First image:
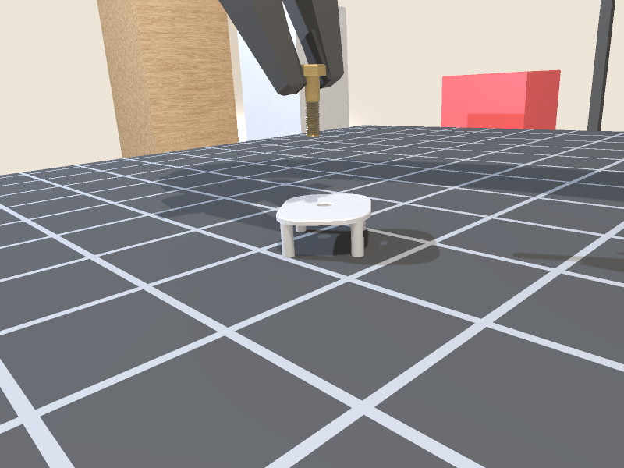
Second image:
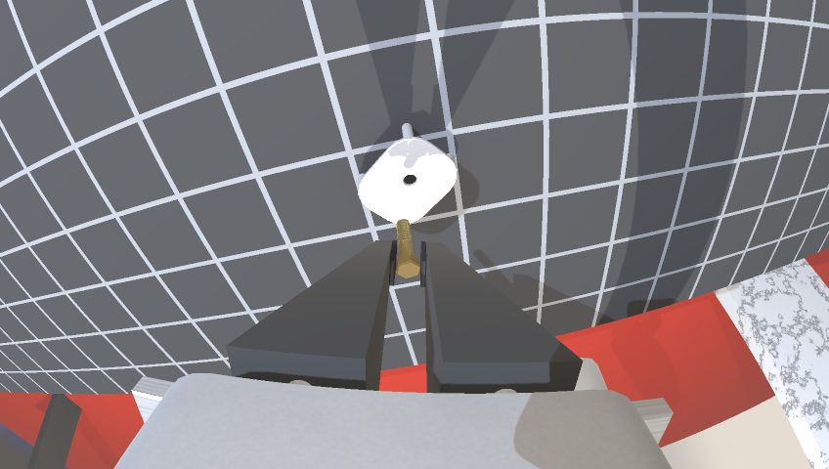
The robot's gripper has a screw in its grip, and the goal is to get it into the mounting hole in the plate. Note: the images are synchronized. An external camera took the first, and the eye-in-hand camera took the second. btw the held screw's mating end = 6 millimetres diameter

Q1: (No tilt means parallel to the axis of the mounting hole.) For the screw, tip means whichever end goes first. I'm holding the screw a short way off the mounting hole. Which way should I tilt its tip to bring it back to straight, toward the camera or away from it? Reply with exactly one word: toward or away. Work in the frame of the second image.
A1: away
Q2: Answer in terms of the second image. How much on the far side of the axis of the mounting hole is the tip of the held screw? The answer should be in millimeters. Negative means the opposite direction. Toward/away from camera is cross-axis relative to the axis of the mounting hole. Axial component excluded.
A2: 2
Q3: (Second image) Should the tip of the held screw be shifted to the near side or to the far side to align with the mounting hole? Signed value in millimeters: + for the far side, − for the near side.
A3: -2
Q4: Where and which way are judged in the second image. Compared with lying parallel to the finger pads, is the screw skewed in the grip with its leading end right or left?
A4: Left
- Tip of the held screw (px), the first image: x=312, y=135
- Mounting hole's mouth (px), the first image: x=324, y=204
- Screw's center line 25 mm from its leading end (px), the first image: x=312, y=71
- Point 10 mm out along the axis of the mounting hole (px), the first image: x=323, y=181
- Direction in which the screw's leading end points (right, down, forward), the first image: [0.01, 0.94, 0.33]
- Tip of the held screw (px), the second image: x=402, y=223
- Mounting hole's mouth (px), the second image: x=410, y=180
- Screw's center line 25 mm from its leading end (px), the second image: x=407, y=265
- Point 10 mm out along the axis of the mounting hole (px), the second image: x=412, y=192
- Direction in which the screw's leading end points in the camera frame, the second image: [-0.10, -0.69, 0.72]
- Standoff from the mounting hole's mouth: 30 mm
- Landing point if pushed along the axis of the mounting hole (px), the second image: x=398, y=185
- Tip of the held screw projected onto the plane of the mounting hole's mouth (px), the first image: x=316, y=207
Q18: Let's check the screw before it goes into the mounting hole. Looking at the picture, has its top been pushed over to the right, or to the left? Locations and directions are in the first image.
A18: Right
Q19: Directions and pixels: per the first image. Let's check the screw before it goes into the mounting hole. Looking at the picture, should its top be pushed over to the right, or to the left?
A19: Left
